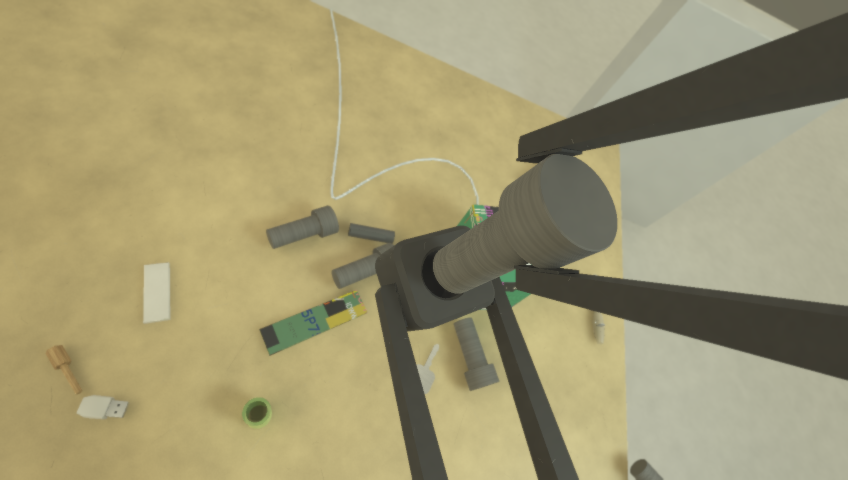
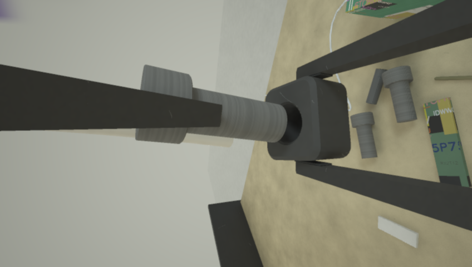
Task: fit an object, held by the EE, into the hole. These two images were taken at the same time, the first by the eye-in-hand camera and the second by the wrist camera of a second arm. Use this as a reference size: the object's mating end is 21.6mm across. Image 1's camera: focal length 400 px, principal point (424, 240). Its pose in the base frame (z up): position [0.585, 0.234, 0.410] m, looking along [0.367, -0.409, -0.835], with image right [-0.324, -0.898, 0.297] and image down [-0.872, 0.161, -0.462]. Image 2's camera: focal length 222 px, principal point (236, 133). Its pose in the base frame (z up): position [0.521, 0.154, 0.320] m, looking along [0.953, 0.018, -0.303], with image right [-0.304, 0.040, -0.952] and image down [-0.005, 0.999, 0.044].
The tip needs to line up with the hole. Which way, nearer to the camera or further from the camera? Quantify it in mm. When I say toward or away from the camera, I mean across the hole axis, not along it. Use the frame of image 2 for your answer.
0.0 mm

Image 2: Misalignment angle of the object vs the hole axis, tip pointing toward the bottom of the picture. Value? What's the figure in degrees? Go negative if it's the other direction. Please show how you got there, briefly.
Tip at (274, 123)
30 mm back along its center line: (226, 115)
If it were straight, that would be at (228, 121)
The difference has a component of 5.3 px toward the top of the picture
At about 2.0 px/mm, that's 5.3 / 2.0 = 2.6 mm
Its back end leans asin(2.6 / 30) = 5° that way, so its tip points toward the bottom of the picture
Final answer: 5

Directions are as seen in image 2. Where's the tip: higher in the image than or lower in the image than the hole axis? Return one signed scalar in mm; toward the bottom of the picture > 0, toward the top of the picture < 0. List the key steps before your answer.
Tip at (274, 123), hole at (285, 123)
Gap along the axis ≈ 8.3 mm
Pushed straight in, it lands at (285, 123)
Its miss has a component of 0.3 px toward the bottom of the picture
Scale that way ≈ 1.71 px/mm
Offset = 0.3 / 1.71 = 0.2 mm
Final answer: 0.2

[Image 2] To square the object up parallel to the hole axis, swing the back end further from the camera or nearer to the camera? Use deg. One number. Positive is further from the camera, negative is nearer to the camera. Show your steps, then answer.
Tip at (274, 123)
30 mm back along its center line: (226, 115)
If it were straight, that would be at (228, 121)
The difference has a component of 3.1 px further from the camera
At about 0.98 px/mm, that's 3.1 / 0.98 = 3.2 mm
Its back end leans asin(3.2 / 30) = 6° that way, so its tip points nearer to the camera
Final answer: -6
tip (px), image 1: (454, 269)
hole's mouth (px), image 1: (446, 272)
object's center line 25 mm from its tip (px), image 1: (488, 250)
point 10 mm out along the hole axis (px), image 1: (456, 268)
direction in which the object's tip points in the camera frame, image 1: [-0.47, 0.35, 0.81]
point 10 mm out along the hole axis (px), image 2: (272, 122)
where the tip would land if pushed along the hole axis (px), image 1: (445, 272)

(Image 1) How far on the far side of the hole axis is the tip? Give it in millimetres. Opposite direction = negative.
-0.2
